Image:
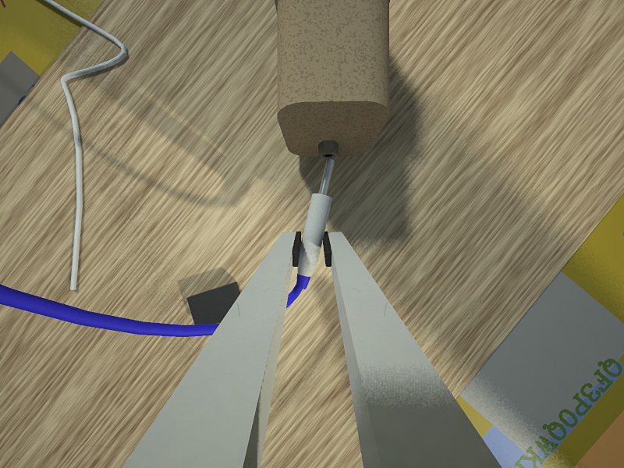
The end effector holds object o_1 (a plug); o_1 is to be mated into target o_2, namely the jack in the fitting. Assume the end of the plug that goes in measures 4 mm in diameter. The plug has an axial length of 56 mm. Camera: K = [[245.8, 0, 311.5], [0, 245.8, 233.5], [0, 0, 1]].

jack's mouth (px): (328, 155)
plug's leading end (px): (330, 159)
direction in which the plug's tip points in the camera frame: [0.23, -0.97, 0.03]
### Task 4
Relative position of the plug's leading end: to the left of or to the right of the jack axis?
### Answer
right
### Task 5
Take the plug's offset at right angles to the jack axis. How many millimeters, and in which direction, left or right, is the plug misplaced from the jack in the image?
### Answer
1 mm, right
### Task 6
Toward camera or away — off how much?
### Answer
11 mm toward the camera.
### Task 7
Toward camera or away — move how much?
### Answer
11 mm away from the camera.
